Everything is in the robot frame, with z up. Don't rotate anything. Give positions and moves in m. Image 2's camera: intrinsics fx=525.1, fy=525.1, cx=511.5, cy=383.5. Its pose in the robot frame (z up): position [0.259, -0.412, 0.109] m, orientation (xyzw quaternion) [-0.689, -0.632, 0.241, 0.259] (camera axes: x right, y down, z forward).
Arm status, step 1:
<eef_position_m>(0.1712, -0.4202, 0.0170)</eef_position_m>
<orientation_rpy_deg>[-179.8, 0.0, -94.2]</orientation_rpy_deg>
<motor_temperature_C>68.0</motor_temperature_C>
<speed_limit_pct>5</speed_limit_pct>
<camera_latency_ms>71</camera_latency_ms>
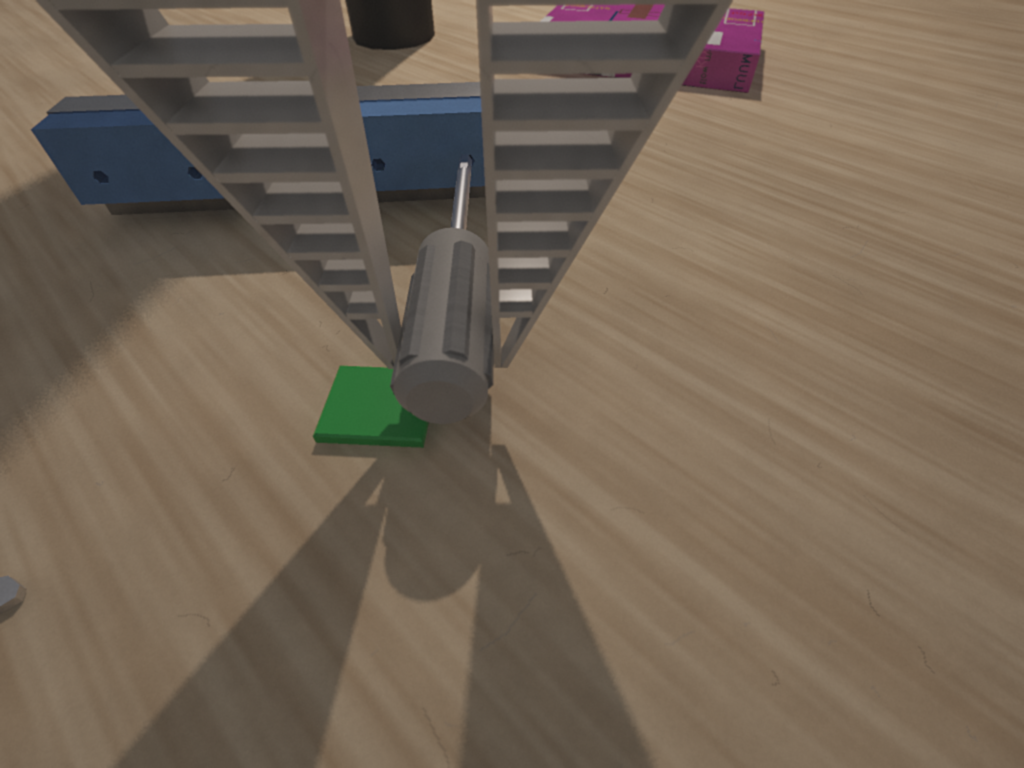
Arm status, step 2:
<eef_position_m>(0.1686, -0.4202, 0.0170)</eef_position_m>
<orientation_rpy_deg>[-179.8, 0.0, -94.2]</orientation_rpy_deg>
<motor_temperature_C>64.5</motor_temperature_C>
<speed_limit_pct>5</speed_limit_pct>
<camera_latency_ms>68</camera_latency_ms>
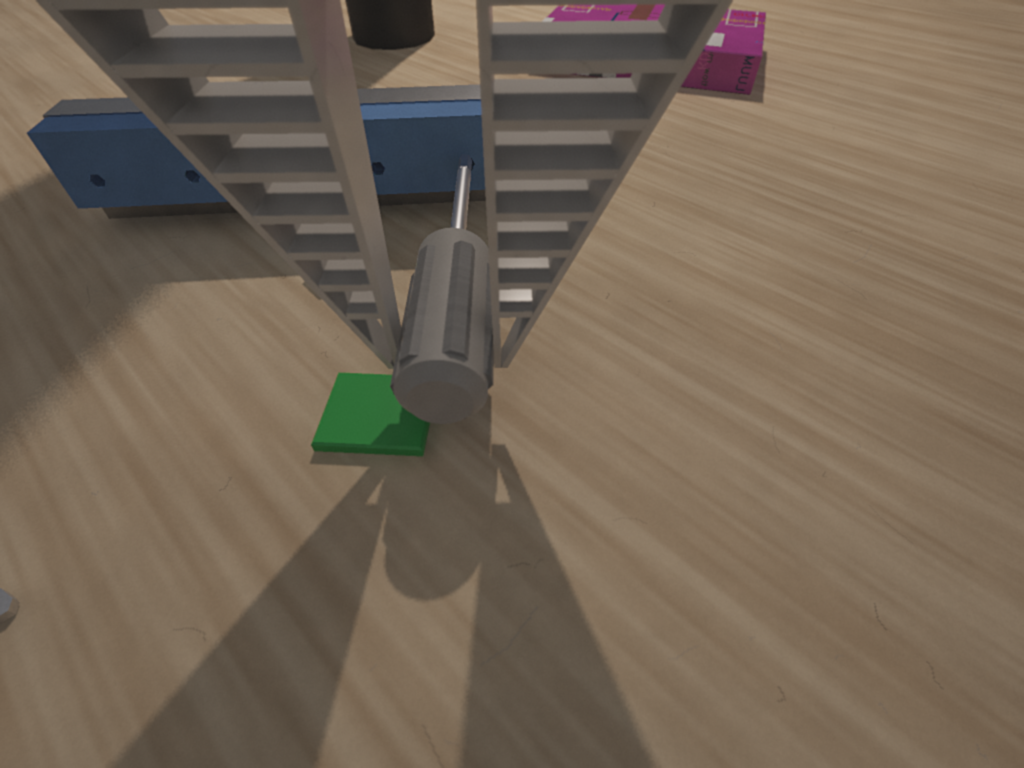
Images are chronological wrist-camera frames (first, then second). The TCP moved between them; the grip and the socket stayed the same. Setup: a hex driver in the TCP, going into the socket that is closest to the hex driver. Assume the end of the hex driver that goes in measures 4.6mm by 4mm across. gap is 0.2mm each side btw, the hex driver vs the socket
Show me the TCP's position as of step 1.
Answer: (0.1712, -0.4202, 0.0170)
